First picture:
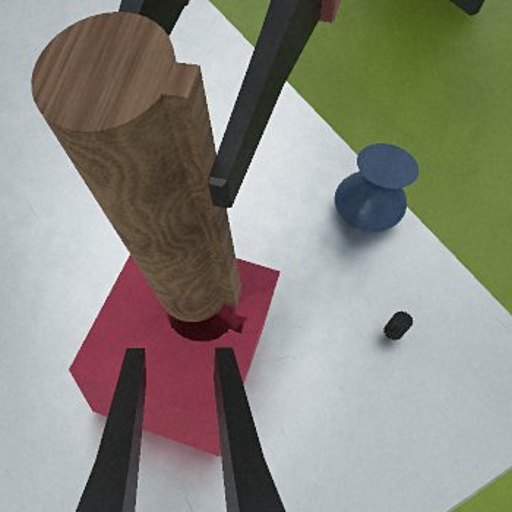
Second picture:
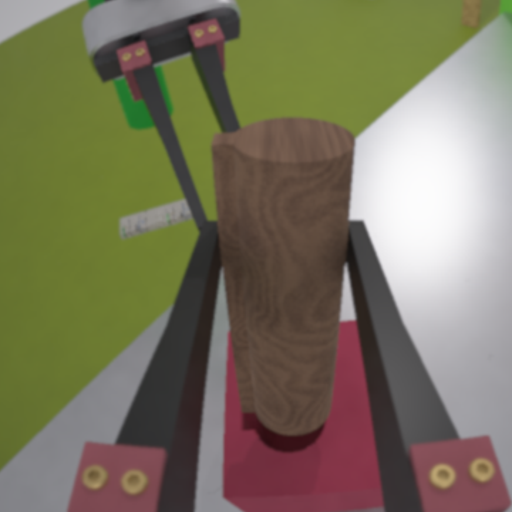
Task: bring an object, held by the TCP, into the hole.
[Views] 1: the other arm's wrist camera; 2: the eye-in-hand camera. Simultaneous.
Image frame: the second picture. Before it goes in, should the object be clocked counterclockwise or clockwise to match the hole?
clockwise

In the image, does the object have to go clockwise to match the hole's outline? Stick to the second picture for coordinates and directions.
Yes.

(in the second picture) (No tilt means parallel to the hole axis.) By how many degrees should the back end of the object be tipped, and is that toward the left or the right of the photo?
10°, toward the left.

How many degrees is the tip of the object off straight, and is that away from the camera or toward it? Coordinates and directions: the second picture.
10°, toward the camera
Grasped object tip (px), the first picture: (194, 288)
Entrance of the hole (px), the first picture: (201, 310)
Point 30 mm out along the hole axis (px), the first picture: (202, 282)
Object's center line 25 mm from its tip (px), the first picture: (185, 268)
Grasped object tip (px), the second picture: (292, 402)
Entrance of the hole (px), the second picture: (288, 418)
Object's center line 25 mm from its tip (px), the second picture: (292, 373)
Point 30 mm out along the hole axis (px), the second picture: (281, 397)
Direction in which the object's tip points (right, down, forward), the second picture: [-0.03, 0.84, 0.54]
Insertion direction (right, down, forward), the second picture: [0.08, 0.70, 0.71]
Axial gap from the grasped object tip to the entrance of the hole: 21.8 mm
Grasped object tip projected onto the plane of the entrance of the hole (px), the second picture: (297, 417)
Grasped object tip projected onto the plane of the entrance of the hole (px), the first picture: (193, 308)

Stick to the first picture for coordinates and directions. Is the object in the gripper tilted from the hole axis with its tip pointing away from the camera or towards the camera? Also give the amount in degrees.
10° away

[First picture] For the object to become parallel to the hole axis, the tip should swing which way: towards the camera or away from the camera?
Towards
